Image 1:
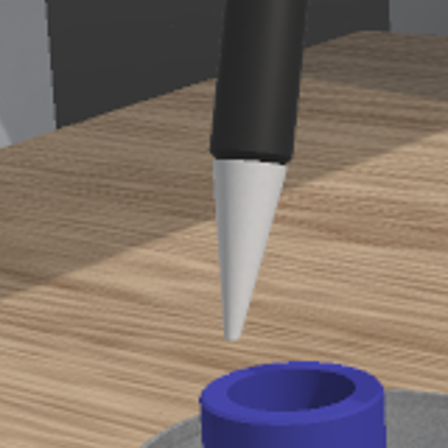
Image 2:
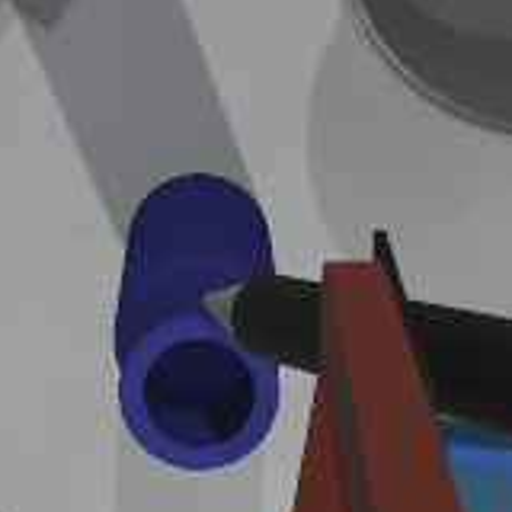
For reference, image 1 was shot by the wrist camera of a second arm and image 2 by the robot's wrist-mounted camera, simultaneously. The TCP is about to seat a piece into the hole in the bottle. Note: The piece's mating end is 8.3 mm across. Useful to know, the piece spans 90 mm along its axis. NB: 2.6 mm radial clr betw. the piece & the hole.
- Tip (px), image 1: (231, 339)
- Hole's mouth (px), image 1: (290, 389)
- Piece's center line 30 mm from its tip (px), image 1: (259, 69)
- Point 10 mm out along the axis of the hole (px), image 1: (285, 300)
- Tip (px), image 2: (209, 301)
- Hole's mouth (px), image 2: (199, 393)
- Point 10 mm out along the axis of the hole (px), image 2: (199, 419)
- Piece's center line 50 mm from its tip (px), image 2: (379, 343)
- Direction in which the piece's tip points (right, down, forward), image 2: [-0.32, 0.07, 0.95]
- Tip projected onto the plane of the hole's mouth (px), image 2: (209, 295)
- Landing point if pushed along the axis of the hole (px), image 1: (233, 361)

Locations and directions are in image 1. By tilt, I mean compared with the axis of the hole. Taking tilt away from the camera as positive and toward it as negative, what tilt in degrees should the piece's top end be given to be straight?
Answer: -19°

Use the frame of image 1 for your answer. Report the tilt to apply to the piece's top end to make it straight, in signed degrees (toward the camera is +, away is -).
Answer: +19°

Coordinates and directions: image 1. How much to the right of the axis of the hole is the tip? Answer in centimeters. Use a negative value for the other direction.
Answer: -0.60

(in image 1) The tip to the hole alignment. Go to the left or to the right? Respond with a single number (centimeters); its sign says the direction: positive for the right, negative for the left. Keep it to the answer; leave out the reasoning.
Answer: 0.60

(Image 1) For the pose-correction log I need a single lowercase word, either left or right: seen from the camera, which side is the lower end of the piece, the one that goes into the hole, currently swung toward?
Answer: left

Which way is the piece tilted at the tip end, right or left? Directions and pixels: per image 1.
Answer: Left

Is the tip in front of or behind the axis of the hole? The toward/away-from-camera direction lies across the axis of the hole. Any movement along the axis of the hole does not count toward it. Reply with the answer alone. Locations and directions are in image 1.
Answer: Behind

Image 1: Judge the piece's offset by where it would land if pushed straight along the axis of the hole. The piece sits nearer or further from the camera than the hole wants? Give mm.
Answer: Further, 10.5 mm.

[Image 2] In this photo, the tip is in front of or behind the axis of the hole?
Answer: In front

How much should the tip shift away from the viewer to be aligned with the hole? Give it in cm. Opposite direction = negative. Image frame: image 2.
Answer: 1.20
